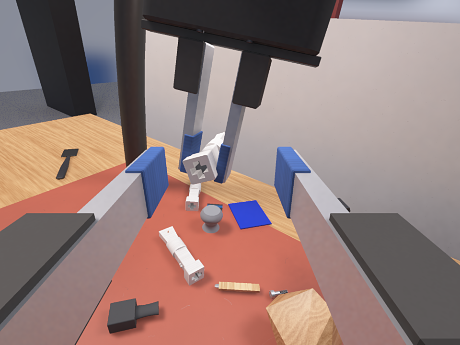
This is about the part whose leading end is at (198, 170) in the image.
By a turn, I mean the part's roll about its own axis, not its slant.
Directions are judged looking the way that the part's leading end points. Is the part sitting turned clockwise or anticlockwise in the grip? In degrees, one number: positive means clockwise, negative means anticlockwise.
29.8

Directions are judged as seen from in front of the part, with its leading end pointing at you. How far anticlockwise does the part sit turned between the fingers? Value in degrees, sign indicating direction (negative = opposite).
29.8

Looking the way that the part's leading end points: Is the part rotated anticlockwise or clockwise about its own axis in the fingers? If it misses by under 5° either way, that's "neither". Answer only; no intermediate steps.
clockwise
